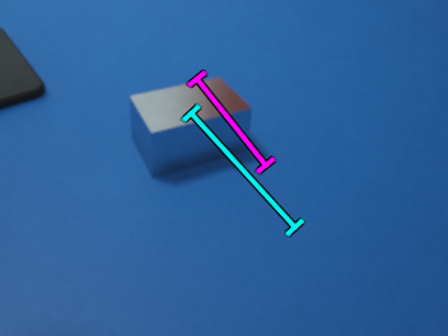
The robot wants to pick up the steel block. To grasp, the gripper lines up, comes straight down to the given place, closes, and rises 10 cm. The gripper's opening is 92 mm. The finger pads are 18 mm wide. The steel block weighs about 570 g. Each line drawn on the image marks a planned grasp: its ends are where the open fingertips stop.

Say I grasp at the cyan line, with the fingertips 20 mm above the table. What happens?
A finger hits the steel block on the way in.
